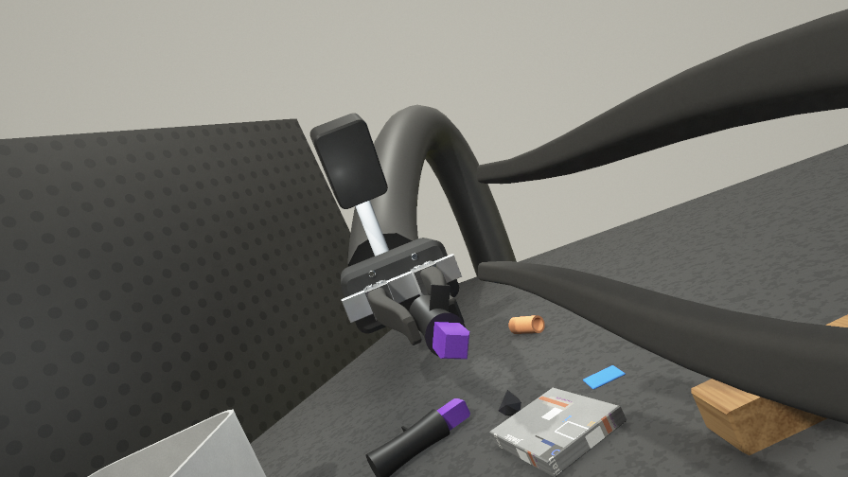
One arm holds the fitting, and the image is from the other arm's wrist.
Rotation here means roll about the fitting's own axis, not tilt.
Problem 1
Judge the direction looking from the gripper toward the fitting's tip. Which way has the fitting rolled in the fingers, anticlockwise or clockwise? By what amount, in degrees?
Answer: Anticlockwise, 26°
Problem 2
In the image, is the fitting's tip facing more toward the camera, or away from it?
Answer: Toward
